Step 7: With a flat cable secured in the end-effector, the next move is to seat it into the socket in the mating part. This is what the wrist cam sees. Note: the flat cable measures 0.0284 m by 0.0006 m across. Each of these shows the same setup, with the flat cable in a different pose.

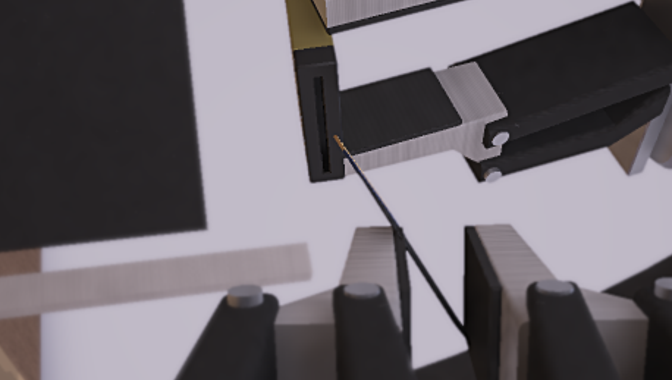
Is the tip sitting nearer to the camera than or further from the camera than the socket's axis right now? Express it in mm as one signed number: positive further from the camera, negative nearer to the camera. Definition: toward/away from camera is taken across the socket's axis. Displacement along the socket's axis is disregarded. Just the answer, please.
0.0

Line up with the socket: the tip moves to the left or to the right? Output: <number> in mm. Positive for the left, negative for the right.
+6.1
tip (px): (360, 171)

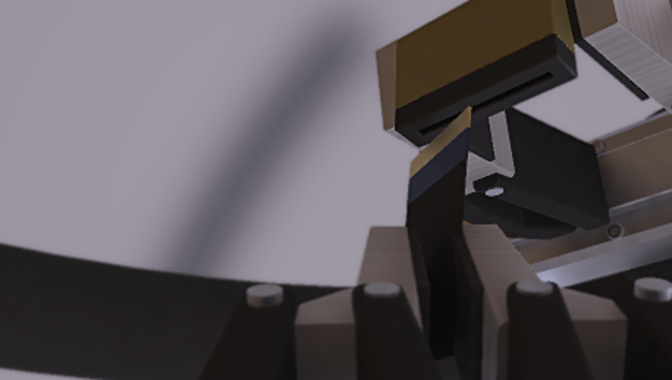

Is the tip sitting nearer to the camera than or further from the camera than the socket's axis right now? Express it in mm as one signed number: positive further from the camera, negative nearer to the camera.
+4.7

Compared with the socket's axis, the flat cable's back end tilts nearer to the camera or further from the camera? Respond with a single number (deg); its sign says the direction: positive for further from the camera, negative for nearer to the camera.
+10

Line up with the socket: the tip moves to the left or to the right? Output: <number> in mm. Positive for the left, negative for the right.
-8.3
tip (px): (438, 136)

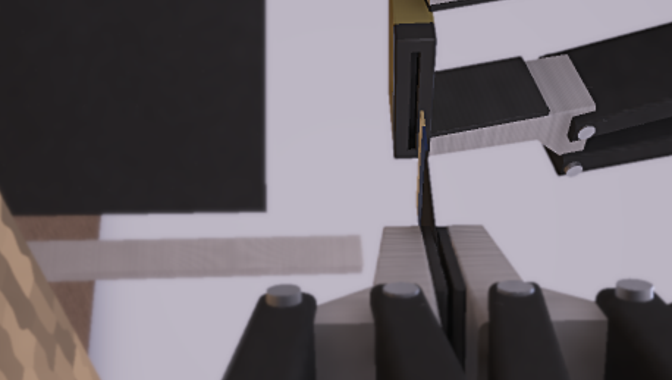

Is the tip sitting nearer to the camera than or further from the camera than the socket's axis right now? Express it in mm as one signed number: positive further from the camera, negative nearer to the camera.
0.0

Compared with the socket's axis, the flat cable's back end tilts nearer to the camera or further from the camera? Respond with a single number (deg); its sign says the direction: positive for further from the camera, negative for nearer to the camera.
0

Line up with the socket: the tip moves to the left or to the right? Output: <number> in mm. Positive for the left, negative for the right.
0.0
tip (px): (419, 159)

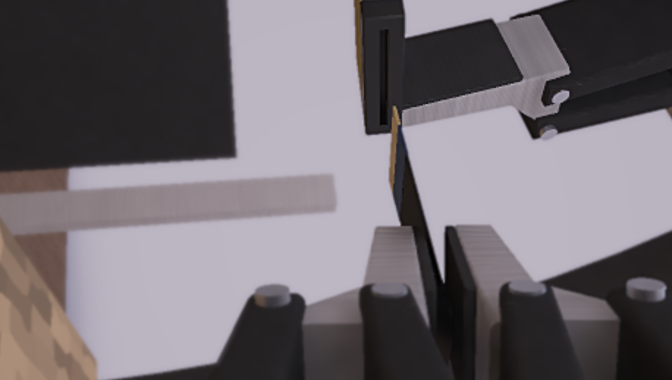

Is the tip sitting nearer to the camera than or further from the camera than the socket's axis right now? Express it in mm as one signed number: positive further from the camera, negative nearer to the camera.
+0.3

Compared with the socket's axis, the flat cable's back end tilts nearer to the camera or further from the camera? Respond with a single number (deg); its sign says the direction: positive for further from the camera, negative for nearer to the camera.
+7

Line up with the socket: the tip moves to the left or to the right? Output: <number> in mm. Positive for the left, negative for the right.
-0.2
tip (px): (391, 146)

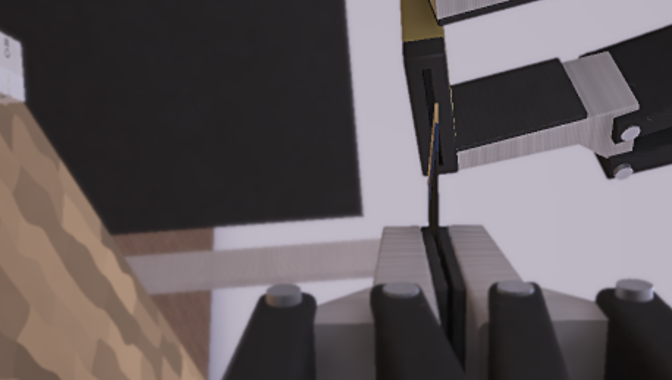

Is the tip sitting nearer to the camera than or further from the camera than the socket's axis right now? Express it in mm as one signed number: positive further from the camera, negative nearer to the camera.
-3.6

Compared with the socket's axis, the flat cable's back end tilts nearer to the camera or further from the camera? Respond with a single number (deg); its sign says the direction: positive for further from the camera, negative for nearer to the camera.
+10

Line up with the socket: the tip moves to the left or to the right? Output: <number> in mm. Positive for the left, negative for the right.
-0.5
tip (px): (432, 144)

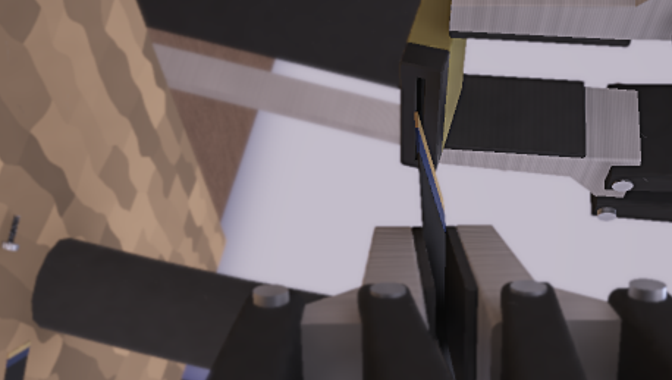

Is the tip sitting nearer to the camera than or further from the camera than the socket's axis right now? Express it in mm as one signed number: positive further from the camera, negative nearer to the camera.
+3.8

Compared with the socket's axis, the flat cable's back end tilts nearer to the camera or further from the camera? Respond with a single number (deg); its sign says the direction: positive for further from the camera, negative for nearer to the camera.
-12

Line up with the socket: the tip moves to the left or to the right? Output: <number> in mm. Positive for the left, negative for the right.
+4.3
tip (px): (430, 159)

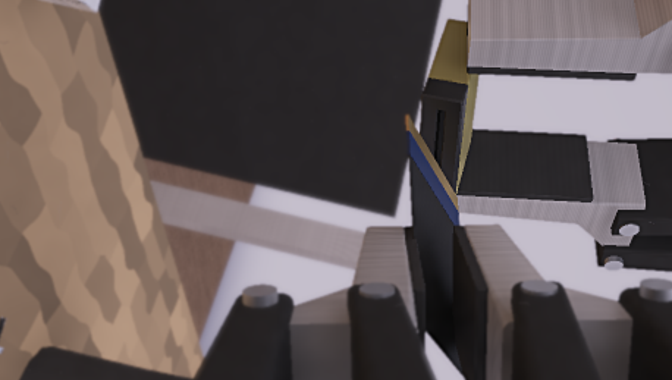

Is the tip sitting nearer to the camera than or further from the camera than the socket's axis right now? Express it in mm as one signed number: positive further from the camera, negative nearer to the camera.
-4.7
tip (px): (433, 159)

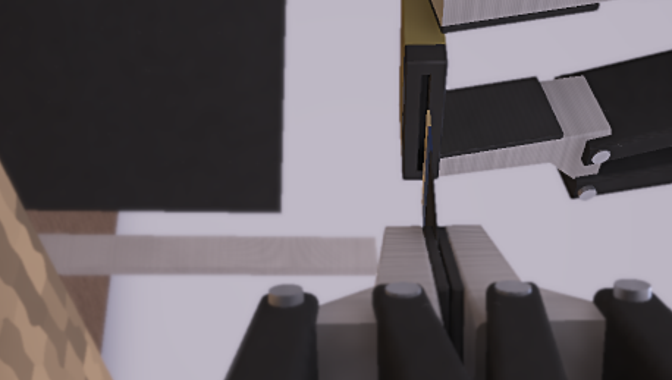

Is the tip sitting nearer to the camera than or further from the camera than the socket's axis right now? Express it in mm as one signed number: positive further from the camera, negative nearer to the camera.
0.0

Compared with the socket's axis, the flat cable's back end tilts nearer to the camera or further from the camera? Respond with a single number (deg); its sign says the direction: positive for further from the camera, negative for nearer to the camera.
0

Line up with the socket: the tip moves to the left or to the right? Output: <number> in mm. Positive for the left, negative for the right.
0.0
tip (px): (425, 159)
